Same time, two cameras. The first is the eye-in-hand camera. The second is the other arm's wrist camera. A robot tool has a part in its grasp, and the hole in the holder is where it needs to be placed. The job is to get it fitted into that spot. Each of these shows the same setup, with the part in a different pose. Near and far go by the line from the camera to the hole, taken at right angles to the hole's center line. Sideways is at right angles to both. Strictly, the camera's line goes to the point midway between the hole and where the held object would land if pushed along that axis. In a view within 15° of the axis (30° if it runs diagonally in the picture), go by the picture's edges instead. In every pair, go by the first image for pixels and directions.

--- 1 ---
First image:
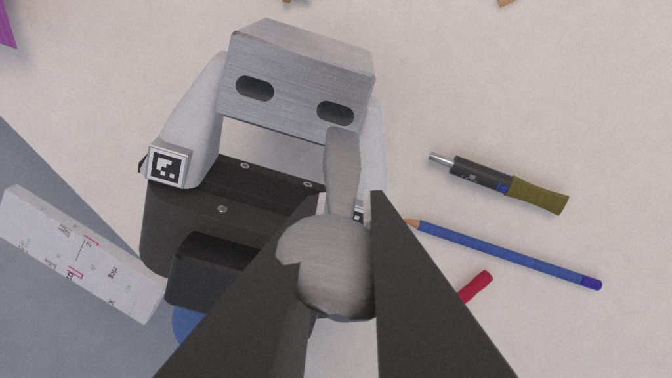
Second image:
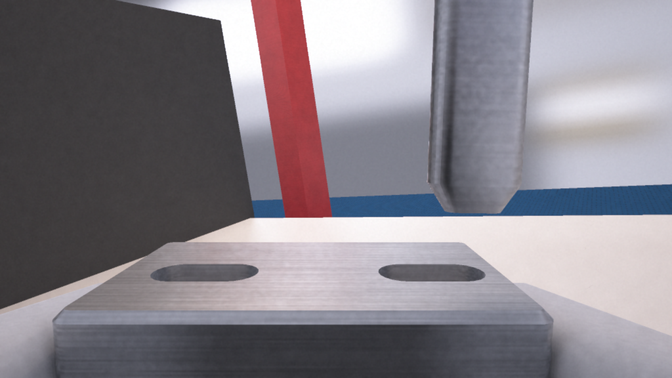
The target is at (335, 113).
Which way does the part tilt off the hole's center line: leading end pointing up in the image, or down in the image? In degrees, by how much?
down, 1°
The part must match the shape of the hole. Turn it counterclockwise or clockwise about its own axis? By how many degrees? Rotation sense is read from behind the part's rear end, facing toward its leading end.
clockwise, 3°
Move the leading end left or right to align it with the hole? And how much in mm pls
left, 3.3 mm
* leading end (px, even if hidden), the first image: (342, 132)
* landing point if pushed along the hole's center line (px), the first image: (343, 125)
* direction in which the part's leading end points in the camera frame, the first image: [0.02, -0.37, 0.93]

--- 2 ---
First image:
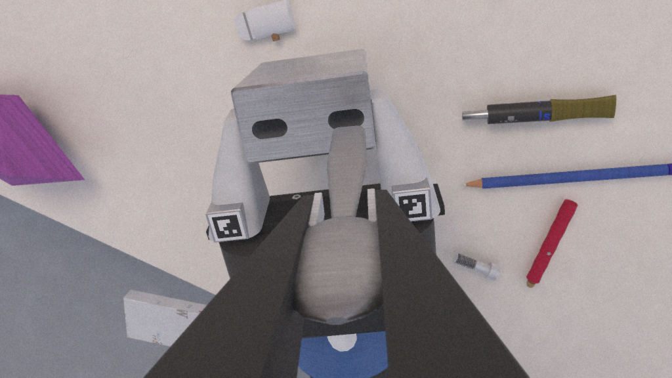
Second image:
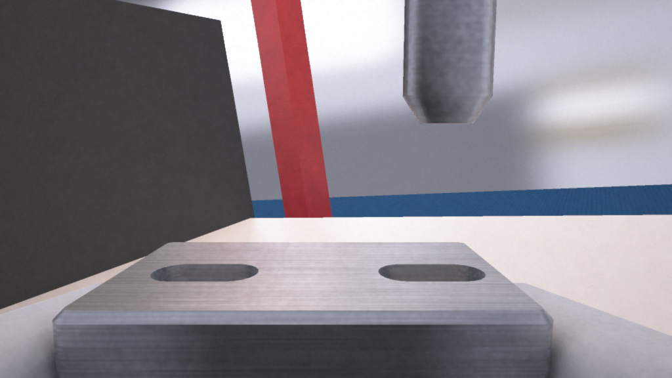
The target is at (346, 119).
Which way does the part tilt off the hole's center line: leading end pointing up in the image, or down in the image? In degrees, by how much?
0°
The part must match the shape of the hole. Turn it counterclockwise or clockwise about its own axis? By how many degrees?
counterclockwise, 2°
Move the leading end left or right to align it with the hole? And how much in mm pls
left, 1.7 mm
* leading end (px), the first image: (349, 130)
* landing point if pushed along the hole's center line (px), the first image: (350, 116)
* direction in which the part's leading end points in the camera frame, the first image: [0.04, -0.38, 0.92]

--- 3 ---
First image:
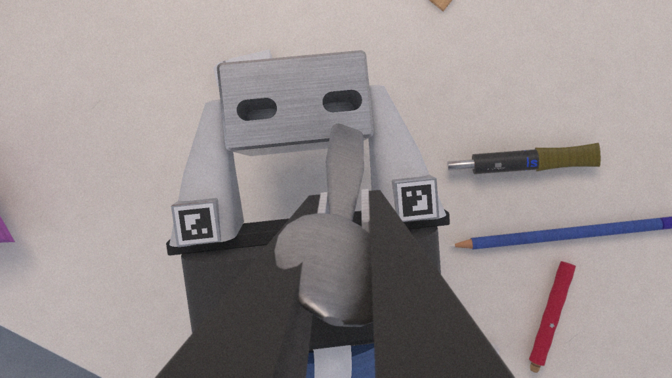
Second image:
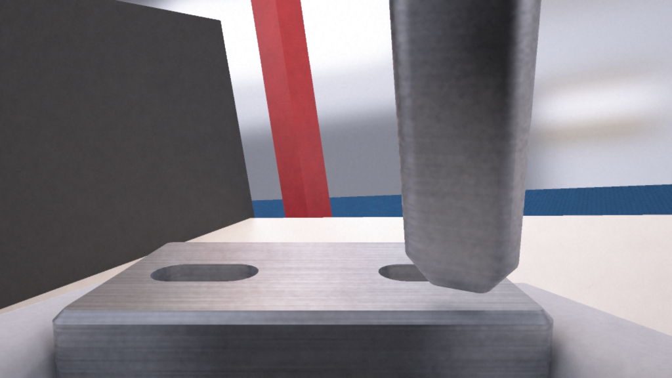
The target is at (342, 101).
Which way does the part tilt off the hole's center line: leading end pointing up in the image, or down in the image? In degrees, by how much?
up, 21°
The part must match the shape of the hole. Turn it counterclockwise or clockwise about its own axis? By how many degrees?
counterclockwise, 25°
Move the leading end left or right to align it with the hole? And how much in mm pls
left, 1.9 mm
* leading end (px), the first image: (347, 130)
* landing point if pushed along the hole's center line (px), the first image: (347, 130)
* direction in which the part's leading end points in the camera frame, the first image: [0.04, -0.38, 0.92]

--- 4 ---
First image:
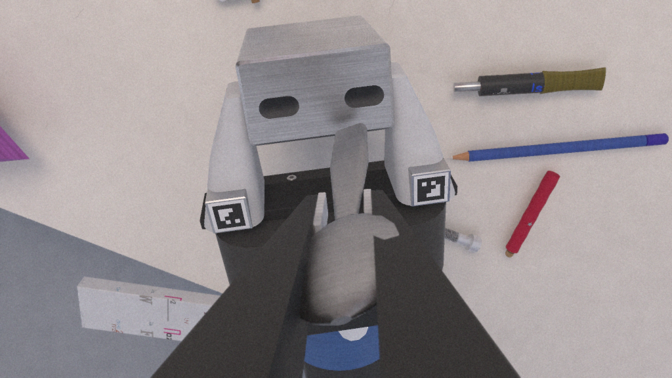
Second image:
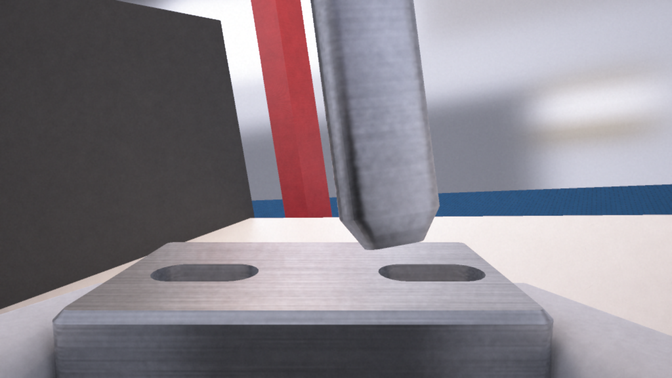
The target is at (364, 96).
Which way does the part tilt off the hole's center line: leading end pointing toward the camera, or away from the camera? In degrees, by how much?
away, 7°
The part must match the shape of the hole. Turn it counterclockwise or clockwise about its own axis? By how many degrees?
clockwise, 15°
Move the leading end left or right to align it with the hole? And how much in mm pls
right, 10.1 mm
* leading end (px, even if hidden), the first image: (351, 130)
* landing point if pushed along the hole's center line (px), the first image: (348, 123)
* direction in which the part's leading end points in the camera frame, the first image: [0.04, -0.38, 0.92]

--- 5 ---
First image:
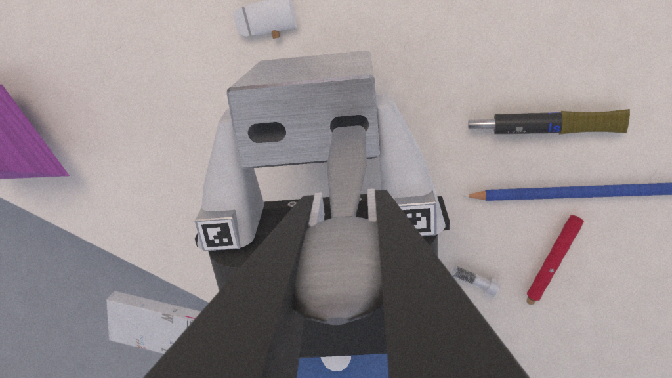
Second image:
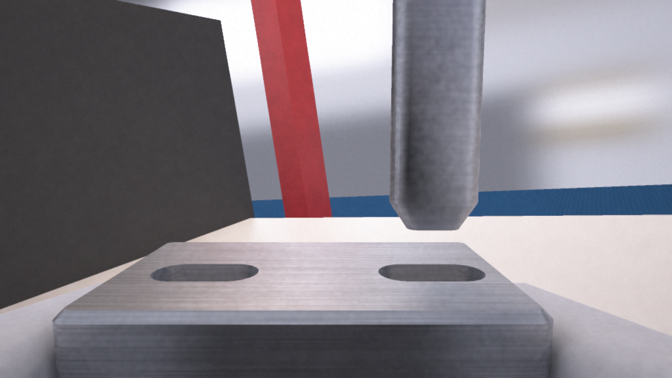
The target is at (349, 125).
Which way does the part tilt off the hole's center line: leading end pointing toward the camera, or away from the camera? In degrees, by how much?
0°
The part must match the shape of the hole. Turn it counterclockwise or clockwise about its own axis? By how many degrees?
0°
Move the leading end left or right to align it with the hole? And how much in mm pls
0.0 mm
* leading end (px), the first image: (349, 130)
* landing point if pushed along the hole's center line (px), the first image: (349, 125)
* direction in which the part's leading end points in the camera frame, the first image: [0.04, -0.38, 0.92]
